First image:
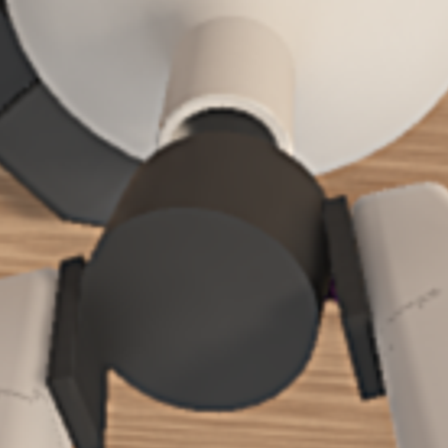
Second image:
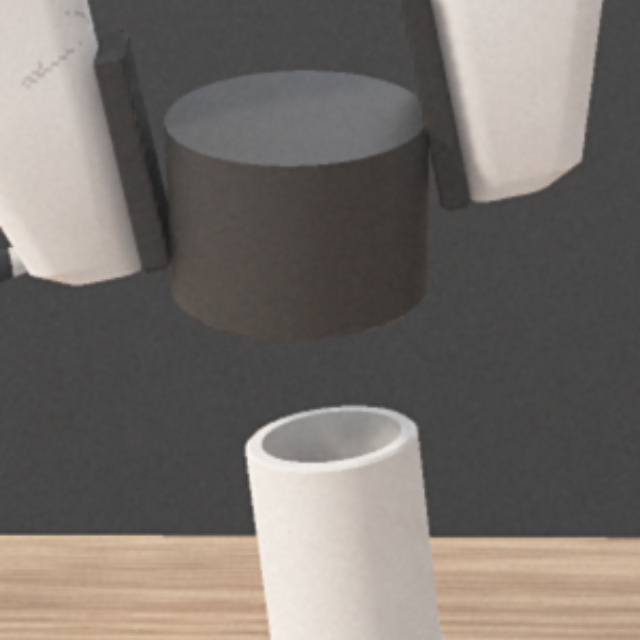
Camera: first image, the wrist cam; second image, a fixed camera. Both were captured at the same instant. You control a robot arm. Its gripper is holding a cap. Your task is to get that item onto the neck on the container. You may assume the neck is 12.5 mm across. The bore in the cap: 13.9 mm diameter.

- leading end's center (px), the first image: [228, 229]
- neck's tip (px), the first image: [223, 155]
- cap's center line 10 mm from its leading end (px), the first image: [205, 293]
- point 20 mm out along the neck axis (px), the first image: [208, 289]
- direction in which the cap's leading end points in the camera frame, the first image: [0.21, -0.45, 0.87]
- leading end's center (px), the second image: [299, 287]
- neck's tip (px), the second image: [331, 436]
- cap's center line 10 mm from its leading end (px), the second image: [296, 157]
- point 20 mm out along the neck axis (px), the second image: [298, 172]
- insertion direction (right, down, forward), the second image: [0.14, 0.93, 0.33]
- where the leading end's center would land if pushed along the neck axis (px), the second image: [318, 435]
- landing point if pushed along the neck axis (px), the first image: [235, 159]

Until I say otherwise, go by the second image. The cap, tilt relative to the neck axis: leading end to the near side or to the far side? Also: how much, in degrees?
6° to the far side

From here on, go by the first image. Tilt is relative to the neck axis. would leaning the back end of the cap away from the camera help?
yes

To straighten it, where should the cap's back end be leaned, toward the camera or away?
It should be leaned away from the camera.
